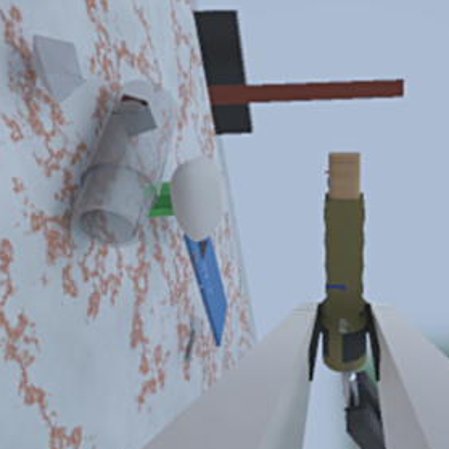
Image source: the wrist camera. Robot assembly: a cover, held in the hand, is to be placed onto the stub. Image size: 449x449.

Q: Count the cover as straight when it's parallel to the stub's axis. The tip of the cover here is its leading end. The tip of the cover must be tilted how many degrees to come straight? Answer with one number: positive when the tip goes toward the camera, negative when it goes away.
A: -8°

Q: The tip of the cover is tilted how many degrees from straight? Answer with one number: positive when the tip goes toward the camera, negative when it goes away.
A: +8°

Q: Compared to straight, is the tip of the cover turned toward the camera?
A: Yes

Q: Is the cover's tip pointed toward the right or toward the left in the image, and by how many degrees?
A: Toward the left, 7°

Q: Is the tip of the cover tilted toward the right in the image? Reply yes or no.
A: no

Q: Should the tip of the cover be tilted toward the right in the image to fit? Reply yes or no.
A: yes

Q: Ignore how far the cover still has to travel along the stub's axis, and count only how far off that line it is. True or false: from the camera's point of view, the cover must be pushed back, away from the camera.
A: True

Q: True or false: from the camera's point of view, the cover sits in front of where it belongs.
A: True
